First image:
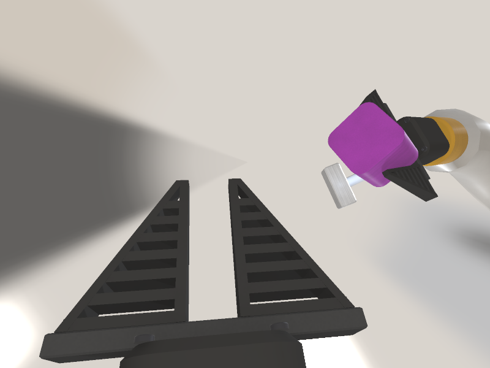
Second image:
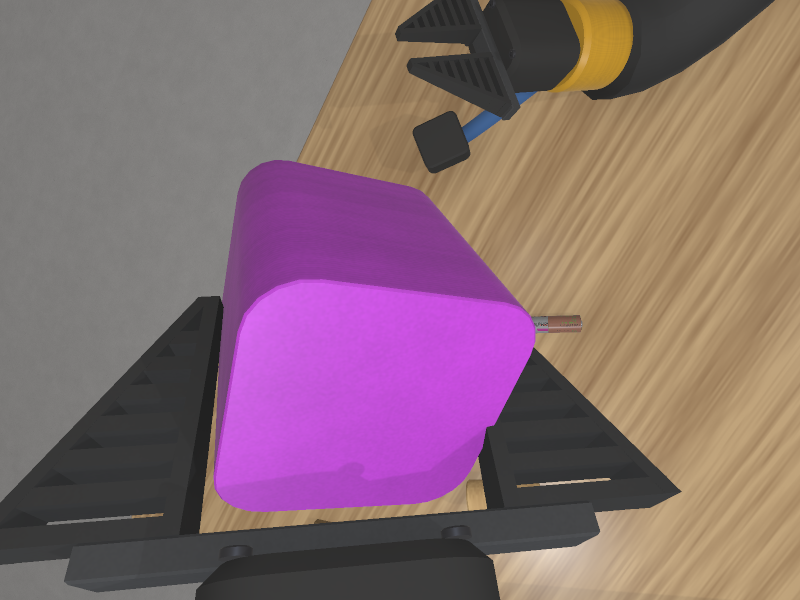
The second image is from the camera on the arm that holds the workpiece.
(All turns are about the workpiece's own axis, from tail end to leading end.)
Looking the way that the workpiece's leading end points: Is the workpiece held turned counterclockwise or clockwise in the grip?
Clockwise
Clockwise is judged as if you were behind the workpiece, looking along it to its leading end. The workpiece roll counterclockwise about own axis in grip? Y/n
No
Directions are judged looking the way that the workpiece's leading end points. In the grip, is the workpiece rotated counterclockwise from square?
No
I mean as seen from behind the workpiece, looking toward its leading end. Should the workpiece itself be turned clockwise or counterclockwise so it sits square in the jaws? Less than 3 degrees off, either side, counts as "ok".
Counterclockwise
